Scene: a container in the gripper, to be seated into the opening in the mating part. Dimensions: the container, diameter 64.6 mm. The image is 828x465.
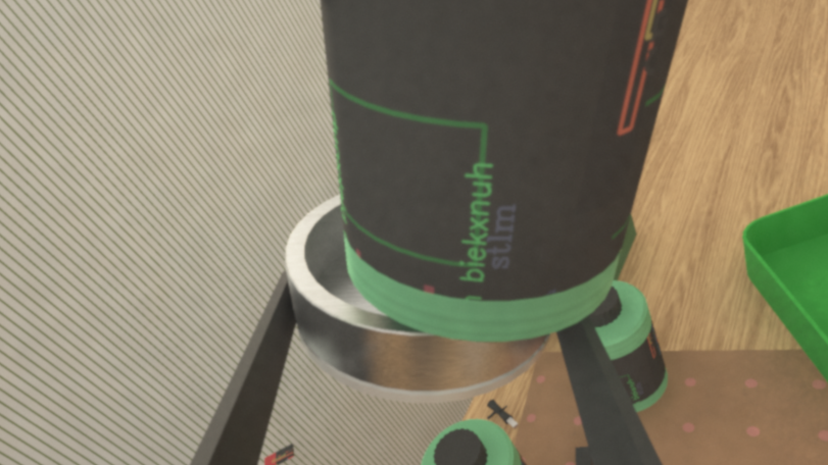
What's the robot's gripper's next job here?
Shift the container 14 mm left and 14 mm to the far side. Then push it straight in.
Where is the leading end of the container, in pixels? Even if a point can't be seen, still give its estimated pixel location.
[477, 258]
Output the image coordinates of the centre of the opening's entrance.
[424, 240]
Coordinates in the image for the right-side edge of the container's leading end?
[600, 262]
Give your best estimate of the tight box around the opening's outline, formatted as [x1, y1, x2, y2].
[304, 185, 544, 319]
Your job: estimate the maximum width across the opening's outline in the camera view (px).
241 px
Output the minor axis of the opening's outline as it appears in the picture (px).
133 px
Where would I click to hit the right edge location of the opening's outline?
[544, 244]
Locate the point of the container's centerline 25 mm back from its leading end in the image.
[484, 165]
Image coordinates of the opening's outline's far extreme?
[430, 185]
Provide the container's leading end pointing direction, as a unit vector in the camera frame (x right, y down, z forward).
[0.00, 0.79, 0.61]
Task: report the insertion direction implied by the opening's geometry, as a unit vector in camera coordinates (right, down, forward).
[0.00, 0.79, 0.61]
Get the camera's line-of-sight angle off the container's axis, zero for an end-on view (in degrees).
55°
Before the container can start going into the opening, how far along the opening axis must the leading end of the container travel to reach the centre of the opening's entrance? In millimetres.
4 mm
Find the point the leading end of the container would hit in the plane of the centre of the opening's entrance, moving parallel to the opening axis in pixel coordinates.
[476, 272]
